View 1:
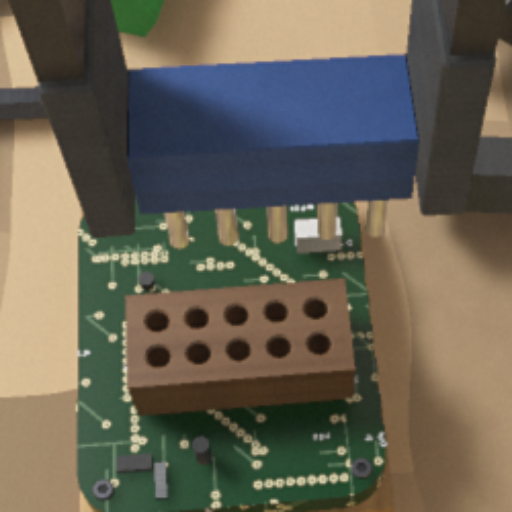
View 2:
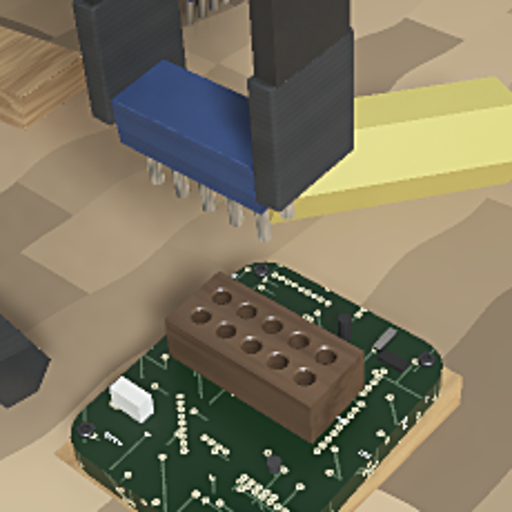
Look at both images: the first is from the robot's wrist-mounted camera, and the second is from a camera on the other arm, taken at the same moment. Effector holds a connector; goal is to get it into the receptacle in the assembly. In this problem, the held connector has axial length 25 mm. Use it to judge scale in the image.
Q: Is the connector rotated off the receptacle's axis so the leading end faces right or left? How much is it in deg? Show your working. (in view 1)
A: Leading end at [276, 215]
20 mm back along its center line: [271, 129]
If it were straight, that would be at [270, 135]
The difference has a component of 2.0 px right
At about 6.78 px/mm, that's 2.0 / 6.78 = 0.3 mm
Its tail end leans asin(0.3 / 20) = 1° that way, so its leading end points left
Final answer: 1 deg left
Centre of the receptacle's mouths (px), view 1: [238, 331]
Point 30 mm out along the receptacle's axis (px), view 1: [224, 248]
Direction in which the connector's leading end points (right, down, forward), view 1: [0.01, 0.45, 0.89]
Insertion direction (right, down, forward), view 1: [0.02, 0.39, 0.92]
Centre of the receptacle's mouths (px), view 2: [261, 334]
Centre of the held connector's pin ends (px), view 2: [221, 196]
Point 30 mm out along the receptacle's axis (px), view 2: [254, 244]
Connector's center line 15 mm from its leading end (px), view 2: [212, 147]
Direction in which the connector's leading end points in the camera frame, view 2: [0.15, 0.73, 0.66]
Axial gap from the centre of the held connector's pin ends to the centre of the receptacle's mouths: 39.2 mm
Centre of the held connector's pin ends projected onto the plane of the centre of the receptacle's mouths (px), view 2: [233, 316]
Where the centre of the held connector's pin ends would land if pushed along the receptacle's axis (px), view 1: [284, 330]
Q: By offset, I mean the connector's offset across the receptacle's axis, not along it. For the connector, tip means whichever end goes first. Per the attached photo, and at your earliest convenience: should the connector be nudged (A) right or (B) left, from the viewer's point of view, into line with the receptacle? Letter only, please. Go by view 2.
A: A
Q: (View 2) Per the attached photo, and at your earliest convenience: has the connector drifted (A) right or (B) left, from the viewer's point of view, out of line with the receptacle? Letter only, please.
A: B
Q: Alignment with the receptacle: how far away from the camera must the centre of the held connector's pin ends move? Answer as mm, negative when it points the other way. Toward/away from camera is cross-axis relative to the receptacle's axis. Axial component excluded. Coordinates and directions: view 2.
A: -6.7
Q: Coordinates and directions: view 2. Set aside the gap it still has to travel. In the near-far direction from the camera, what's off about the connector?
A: It's too far from the camera.
